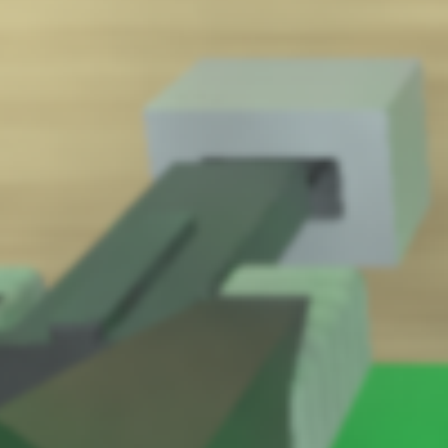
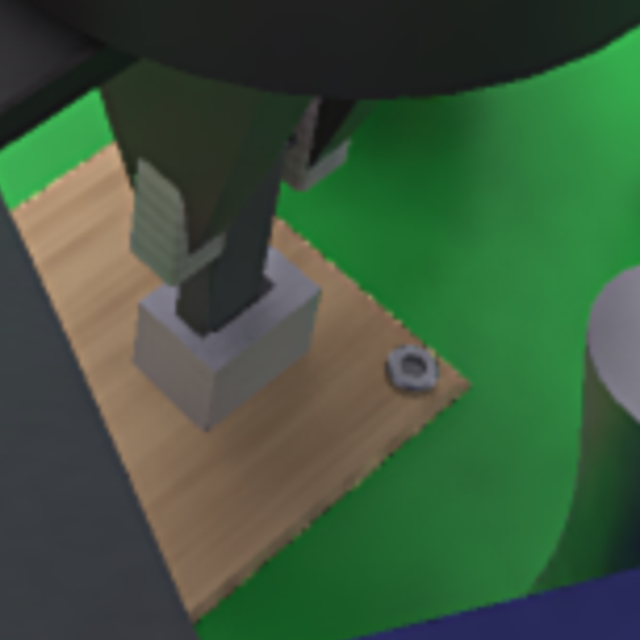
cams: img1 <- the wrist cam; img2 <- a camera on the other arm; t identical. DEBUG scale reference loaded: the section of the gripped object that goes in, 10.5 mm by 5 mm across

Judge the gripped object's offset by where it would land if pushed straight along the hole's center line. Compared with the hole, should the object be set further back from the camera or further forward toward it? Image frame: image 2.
Further back
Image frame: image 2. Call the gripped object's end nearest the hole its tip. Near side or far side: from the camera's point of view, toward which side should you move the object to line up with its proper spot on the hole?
Far side
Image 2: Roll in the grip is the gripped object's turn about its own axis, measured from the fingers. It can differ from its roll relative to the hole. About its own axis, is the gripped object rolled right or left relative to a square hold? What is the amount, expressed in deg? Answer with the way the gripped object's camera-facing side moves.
1 deg right
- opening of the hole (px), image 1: (272, 188)
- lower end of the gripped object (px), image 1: (242, 188)
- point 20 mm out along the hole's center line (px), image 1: (179, 305)
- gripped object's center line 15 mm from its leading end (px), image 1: (172, 273)
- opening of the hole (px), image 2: (230, 295)
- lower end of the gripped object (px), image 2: (217, 304)
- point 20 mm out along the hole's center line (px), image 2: (247, 192)
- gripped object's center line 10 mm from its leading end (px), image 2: (226, 254)
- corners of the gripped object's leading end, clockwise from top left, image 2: (172, 314), (232, 268), (261, 293), (201, 341)
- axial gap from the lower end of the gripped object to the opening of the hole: 0 mm
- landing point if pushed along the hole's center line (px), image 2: (217, 305)
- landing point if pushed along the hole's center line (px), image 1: (242, 187)
